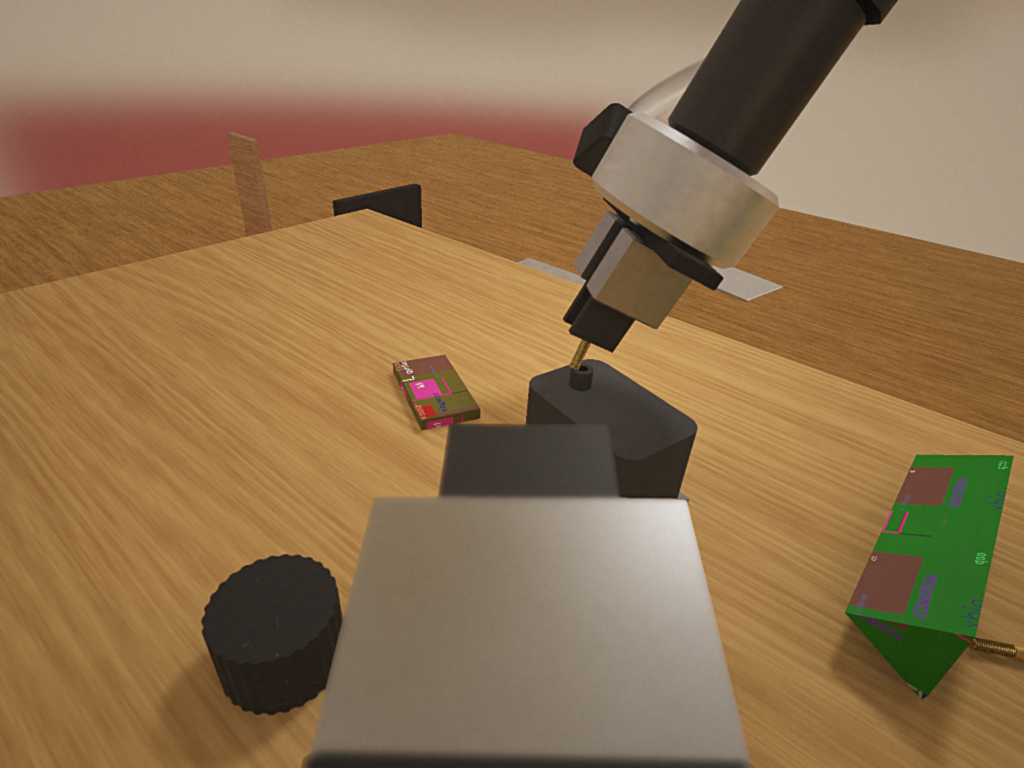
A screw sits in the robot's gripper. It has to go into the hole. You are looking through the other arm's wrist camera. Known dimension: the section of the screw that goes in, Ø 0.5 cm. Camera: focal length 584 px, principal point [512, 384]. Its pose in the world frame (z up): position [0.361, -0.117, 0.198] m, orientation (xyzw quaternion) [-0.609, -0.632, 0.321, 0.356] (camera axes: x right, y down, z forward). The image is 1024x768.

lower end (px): [573, 367]
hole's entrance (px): [582, 368]
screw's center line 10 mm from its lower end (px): [582, 349]
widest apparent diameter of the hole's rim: 12 px
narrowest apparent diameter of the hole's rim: 6 px
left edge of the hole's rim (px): [576, 367]
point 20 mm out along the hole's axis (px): [587, 330]
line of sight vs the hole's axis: 60°
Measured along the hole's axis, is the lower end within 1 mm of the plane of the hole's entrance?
yes
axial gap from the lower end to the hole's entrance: 0.9 mm
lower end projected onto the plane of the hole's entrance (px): [573, 368]
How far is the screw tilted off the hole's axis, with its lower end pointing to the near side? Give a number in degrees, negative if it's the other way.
+9
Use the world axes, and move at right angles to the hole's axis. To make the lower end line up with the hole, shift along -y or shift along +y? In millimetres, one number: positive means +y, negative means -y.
+4.5
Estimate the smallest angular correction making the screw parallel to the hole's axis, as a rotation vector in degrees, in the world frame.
[19, 6, 0]
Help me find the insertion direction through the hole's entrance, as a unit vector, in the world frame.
[0.00, 0.00, -1.00]
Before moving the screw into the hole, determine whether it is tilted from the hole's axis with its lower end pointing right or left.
left
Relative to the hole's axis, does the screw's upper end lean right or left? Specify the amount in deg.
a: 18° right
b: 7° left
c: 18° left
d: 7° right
a
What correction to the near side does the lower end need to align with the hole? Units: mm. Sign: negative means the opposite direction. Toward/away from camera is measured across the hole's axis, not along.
-1.6
